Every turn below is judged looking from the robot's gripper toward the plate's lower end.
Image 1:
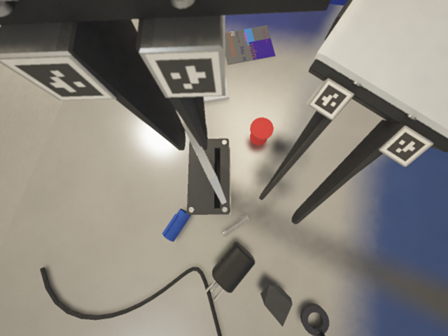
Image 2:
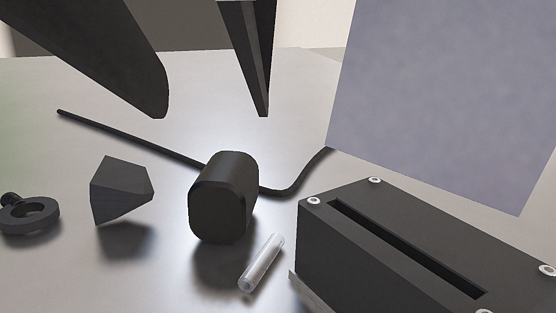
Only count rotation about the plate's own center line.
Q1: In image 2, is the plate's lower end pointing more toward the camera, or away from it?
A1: away
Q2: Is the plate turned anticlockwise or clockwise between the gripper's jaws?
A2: anticlockwise
